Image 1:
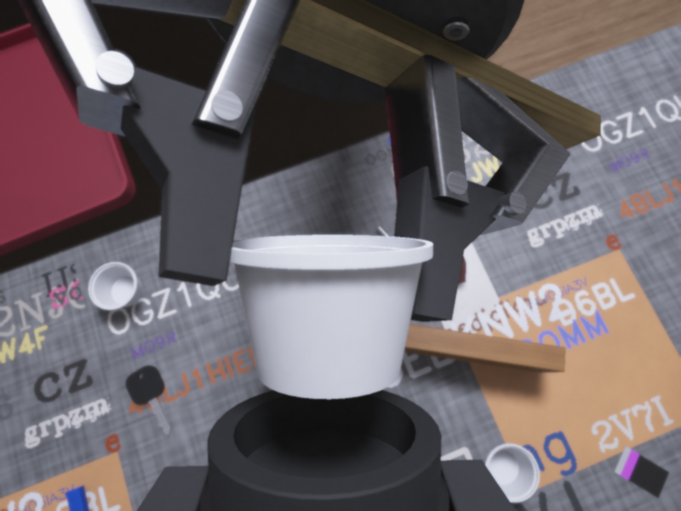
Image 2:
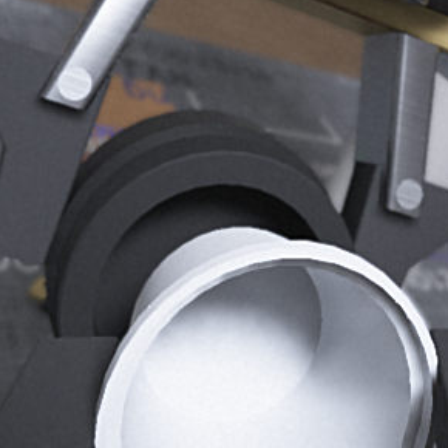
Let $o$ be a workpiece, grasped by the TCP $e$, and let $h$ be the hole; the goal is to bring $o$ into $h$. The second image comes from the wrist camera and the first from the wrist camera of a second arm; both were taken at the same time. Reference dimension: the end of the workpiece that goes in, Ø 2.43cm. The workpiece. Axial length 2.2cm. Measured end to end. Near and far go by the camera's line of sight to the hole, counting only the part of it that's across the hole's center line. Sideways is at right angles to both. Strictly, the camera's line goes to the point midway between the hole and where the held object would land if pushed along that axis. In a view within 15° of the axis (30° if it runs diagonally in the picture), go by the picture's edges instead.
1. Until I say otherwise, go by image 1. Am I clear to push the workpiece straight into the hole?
Yes. It's lined up and straight, so push it straight in.
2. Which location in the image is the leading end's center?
(328, 369)
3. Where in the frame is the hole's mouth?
(325, 426)
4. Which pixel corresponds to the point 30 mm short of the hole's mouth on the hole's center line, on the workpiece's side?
(324, 259)
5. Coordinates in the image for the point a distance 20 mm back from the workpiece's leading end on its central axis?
(328, 255)
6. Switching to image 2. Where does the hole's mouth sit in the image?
(216, 302)
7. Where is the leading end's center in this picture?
(231, 326)
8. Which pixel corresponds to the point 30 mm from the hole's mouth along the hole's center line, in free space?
(272, 422)
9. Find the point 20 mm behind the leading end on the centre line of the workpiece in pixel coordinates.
(272, 412)
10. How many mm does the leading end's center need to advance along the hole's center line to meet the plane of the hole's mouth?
10.9 mm
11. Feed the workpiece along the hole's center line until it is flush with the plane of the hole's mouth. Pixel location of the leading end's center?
(214, 292)
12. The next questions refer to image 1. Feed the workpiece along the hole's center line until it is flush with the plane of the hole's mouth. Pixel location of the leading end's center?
(329, 429)
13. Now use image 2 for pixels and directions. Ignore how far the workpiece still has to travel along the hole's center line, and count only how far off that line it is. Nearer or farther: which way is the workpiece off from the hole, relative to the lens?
Nearer
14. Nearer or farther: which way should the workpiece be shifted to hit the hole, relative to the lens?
Farther
